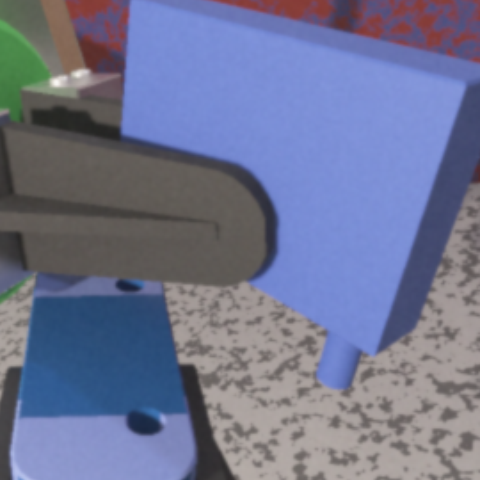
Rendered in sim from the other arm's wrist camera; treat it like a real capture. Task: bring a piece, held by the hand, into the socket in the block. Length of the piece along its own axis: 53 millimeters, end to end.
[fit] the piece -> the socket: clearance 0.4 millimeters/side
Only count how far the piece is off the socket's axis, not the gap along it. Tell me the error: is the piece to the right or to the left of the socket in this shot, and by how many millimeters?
To the right, 18.3 millimeters
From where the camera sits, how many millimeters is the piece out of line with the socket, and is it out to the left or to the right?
18.3 mm, to the right
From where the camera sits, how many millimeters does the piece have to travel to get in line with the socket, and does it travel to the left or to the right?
18.3 mm, to the left
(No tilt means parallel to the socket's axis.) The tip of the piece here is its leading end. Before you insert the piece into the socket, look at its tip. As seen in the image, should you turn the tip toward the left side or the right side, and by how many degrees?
The right side, 4 degrees
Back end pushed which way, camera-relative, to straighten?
Away from the camera.
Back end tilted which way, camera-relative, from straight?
Toward the camera.
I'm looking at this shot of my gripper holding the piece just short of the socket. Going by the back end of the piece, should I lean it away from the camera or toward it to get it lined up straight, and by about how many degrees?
Away from the camera, 2°
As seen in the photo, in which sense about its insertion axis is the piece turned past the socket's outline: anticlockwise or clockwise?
anticlockwise
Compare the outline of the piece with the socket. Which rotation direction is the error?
Counterclockwise
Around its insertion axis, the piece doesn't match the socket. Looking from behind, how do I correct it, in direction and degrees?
Clockwise by 37°
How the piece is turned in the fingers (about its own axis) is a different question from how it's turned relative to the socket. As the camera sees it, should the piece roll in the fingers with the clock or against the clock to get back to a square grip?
against the clock
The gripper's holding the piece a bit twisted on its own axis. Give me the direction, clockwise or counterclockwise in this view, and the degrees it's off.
Clockwise, 16°
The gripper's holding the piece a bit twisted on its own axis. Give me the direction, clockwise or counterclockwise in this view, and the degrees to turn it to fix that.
Counterclockwise, 16°
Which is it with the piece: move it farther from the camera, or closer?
Move it closer to the camera, 2.9 mm.
